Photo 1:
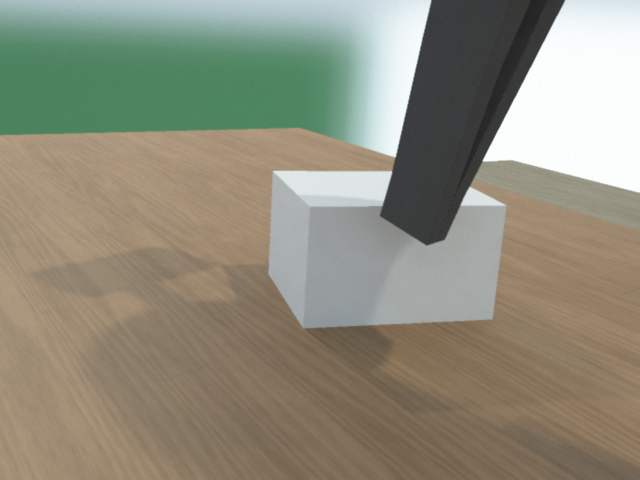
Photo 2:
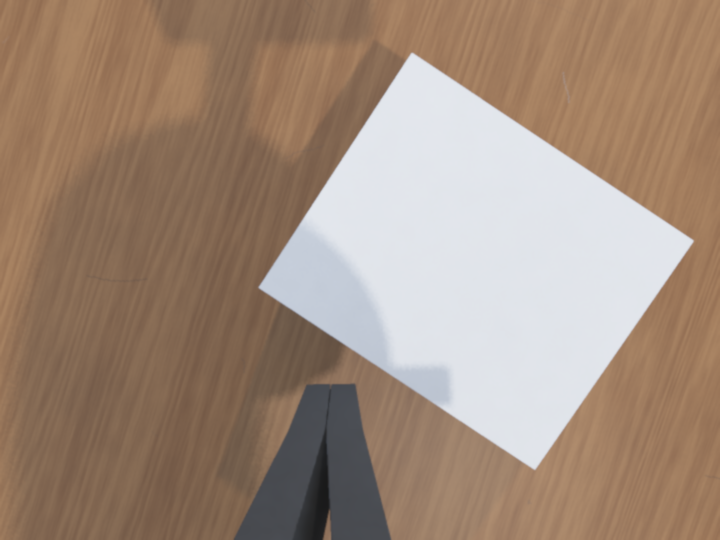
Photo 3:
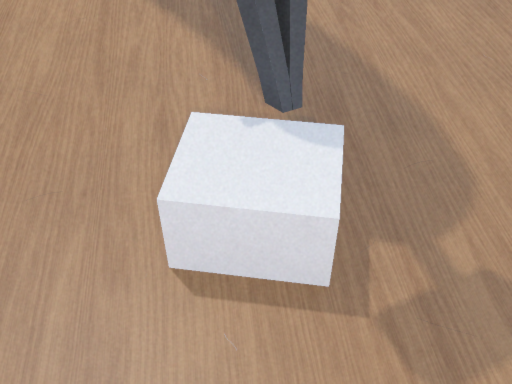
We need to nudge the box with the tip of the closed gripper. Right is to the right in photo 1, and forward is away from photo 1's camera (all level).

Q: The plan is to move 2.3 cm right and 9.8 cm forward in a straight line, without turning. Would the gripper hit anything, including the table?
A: Yes
